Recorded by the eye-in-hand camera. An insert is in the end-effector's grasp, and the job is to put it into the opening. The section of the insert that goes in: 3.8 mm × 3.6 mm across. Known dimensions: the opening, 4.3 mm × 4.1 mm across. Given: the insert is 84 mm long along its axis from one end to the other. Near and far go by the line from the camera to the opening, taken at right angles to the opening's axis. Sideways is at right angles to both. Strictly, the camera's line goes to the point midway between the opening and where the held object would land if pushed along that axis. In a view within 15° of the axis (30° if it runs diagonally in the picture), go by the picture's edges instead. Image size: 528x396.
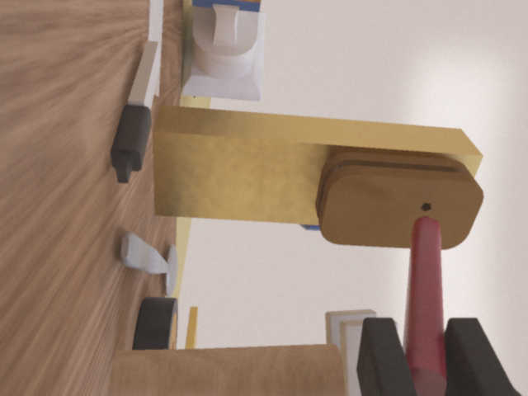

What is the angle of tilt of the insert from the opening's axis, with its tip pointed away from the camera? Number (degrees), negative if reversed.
20
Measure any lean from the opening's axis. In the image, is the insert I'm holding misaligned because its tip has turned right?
Yes
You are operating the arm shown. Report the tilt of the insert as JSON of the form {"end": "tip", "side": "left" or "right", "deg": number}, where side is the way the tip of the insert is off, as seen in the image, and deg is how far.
{"end": "tip", "side": "right", "deg": 11}
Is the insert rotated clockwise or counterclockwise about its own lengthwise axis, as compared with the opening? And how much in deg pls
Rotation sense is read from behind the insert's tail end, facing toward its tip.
Unclear from this view: probably between 10° clockwise and 20° counterclockwise. I'd look again from closer, or from another side.
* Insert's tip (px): [425, 220]
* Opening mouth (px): [426, 207]
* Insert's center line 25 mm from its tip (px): [425, 253]
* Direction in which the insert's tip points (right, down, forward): [0.30, -0.38, 0.88]
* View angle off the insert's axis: 25°
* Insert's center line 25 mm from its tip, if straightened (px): [450, 267]
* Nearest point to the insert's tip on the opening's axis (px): [432, 219]
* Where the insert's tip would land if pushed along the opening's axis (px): [419, 207]
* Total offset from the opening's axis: 2.5 mm
